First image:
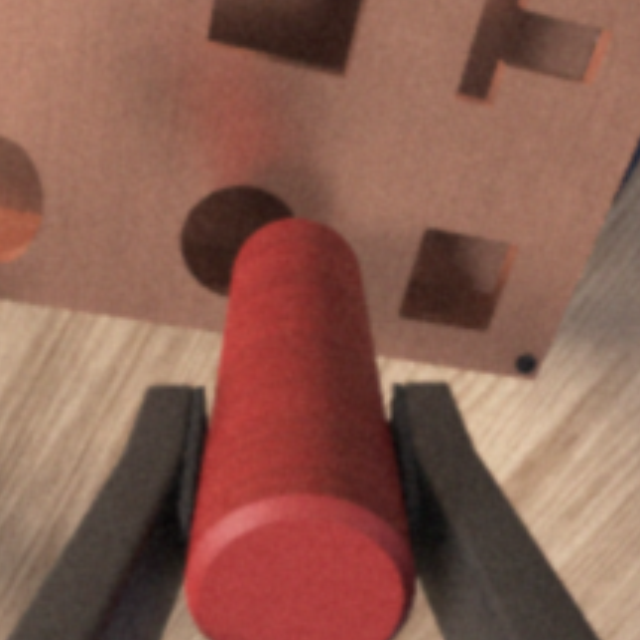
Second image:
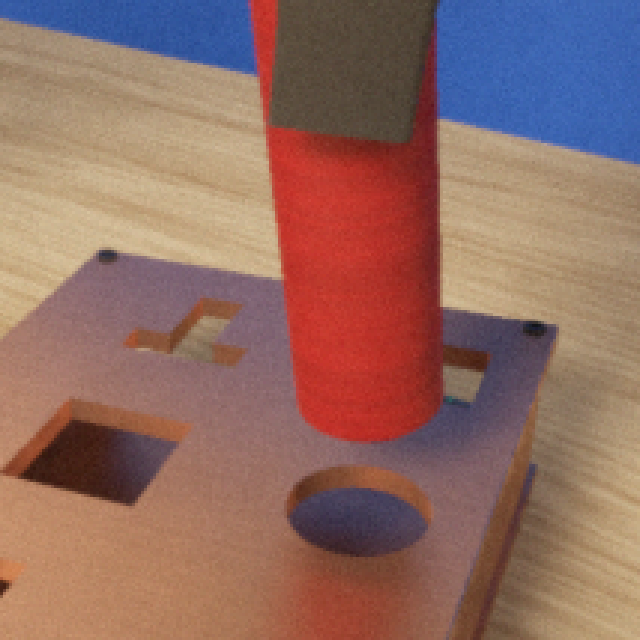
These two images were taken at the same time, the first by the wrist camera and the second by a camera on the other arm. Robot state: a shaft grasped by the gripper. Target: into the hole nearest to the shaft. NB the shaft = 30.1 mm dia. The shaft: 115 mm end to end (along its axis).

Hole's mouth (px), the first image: [241, 243]
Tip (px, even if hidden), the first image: [297, 278]
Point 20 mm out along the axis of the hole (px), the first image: [245, 279]
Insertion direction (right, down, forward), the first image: [-0.11, -0.57, 0.81]
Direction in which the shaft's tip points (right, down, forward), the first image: [-0.02, -0.49, 0.87]
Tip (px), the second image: [370, 402]
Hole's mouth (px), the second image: [358, 508]
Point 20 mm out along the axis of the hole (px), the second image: [362, 430]
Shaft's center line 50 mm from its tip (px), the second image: [355, 187]
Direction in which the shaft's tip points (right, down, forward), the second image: [0.14, 0.77, 0.62]
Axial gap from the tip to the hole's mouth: 18.7 mm
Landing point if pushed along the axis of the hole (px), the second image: [366, 473]
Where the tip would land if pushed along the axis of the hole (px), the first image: [289, 245]

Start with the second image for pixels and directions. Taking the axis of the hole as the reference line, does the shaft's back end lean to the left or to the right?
Left

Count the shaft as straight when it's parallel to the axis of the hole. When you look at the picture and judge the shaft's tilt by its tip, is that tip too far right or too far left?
The tip is too far right.

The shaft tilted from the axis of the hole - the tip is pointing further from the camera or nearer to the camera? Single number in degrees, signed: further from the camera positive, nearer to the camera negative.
5

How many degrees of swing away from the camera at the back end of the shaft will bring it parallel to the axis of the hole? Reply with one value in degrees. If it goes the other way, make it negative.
5

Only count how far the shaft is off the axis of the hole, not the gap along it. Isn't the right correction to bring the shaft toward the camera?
Yes

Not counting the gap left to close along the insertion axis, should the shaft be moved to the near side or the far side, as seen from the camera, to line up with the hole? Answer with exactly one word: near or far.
near

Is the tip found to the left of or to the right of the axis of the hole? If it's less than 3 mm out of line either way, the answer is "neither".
neither

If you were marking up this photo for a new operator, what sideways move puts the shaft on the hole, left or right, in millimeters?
Left, 1.2 mm
